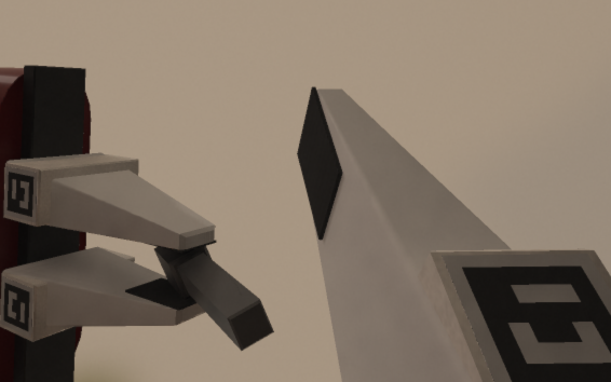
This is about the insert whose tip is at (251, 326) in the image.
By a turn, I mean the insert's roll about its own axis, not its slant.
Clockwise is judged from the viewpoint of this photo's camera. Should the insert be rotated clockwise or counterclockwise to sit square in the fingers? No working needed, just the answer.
Clockwise
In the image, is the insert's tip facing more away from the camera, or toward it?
Toward
